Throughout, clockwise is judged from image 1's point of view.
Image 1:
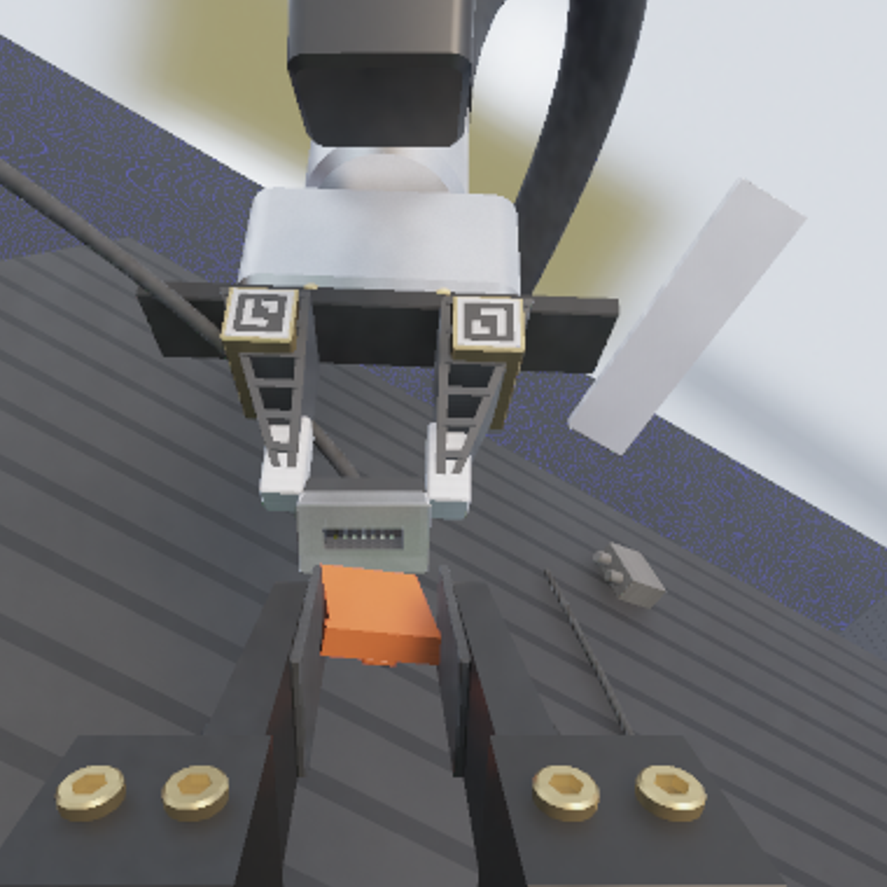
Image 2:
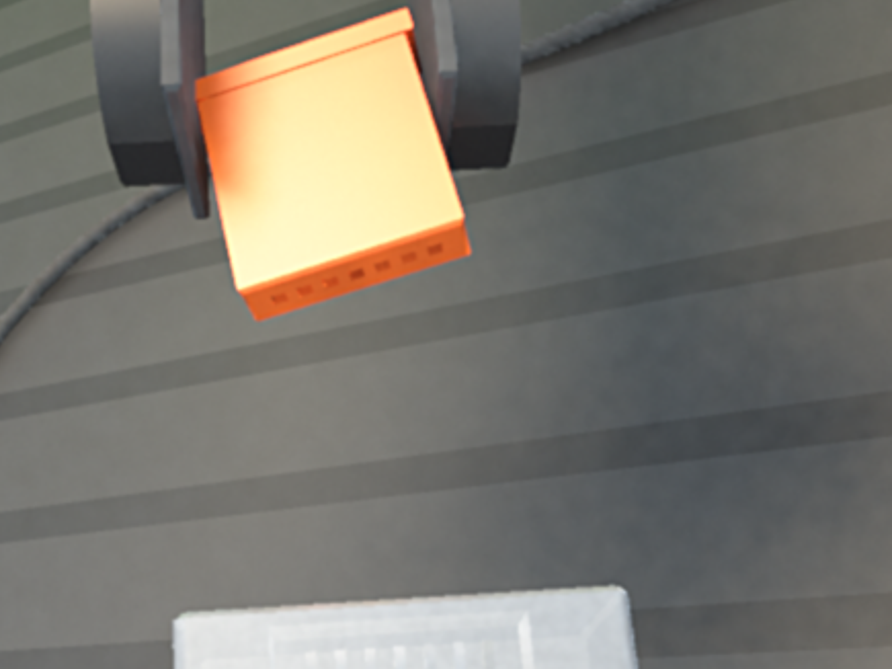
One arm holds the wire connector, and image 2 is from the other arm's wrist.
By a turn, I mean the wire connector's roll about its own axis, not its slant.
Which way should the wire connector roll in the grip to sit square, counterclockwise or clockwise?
Counterclockwise
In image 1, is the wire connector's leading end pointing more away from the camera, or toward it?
Away
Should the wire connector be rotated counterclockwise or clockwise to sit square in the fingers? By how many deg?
Counterclockwise, 12°
